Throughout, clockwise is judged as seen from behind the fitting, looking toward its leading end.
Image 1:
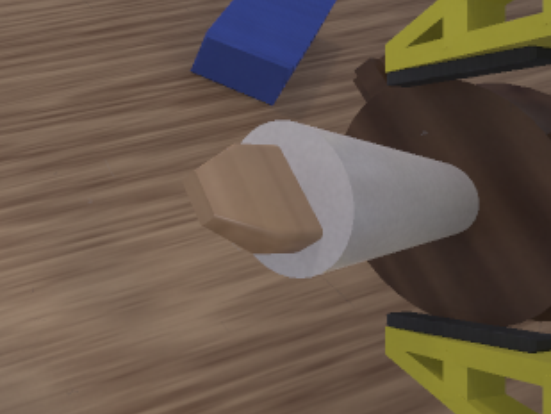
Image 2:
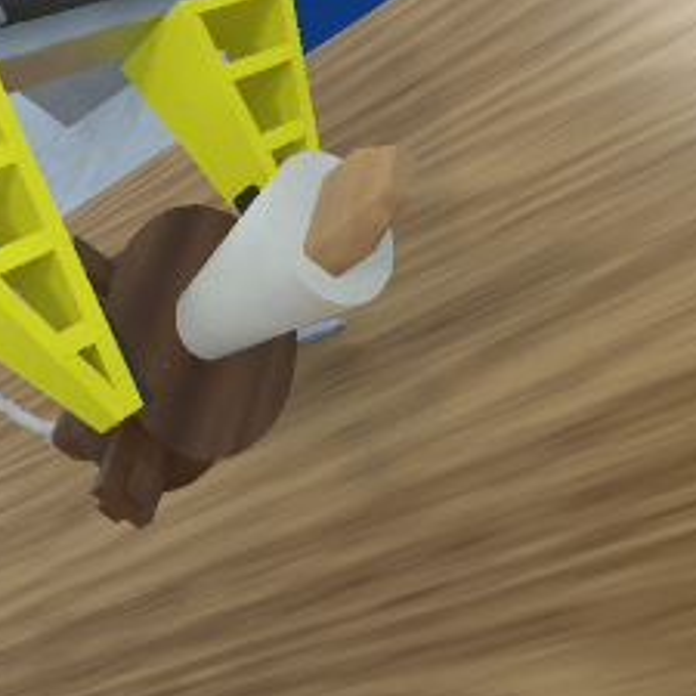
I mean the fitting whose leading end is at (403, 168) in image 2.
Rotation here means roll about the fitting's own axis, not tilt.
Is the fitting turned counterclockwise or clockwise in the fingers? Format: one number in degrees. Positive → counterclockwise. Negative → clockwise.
-30.5
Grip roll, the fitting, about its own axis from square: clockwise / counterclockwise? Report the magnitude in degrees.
30.5° clockwise
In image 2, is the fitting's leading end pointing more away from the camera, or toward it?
Toward
